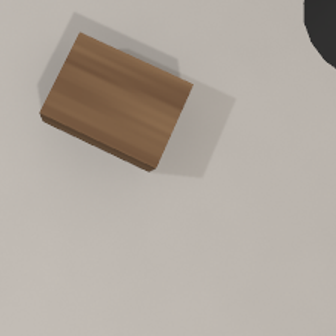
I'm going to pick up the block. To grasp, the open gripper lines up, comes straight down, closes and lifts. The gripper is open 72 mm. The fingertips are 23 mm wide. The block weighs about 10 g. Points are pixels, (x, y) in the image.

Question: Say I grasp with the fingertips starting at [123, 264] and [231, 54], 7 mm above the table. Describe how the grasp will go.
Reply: It's held firmly, and lifts cleanly.
